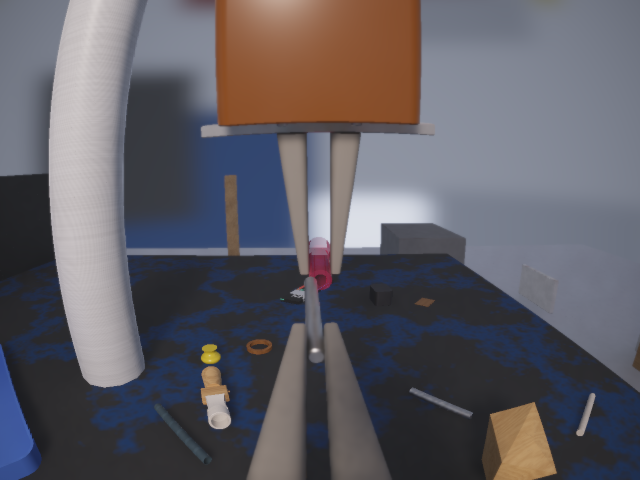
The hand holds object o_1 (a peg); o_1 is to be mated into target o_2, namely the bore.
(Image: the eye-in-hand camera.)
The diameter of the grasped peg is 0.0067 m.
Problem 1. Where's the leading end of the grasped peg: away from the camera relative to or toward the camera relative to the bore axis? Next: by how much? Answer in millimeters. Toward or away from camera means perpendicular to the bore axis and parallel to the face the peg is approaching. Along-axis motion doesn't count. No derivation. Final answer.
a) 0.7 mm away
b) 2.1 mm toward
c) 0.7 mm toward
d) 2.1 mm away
b

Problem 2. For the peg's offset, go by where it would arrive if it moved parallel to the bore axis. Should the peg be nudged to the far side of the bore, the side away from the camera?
Yes

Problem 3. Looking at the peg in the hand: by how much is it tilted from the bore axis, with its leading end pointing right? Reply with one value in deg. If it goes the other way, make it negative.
-2.0

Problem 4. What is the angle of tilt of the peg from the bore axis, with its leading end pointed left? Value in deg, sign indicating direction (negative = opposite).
2.0

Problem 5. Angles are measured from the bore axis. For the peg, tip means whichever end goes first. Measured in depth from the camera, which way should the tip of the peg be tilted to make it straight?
Toward the camera

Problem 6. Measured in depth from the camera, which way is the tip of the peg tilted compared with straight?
Away from the camera

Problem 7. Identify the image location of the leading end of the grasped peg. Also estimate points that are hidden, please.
x=310, y=281

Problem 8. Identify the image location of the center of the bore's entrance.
x=320, y=280

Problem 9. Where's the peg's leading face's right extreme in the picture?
x=315, y=281

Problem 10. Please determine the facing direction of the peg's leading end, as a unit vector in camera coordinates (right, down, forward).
[-0.06, -0.32, 0.94]

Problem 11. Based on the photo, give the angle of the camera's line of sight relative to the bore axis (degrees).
27.7°

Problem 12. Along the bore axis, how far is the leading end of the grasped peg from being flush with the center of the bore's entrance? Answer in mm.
5.8 mm

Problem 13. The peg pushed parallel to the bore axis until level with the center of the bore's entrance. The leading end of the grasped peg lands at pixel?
x=310, y=276

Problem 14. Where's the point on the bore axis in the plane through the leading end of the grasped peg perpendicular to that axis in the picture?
x=320, y=285

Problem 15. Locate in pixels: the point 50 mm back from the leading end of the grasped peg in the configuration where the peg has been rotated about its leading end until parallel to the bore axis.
x=310, y=340

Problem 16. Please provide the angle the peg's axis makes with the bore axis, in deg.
3.0°
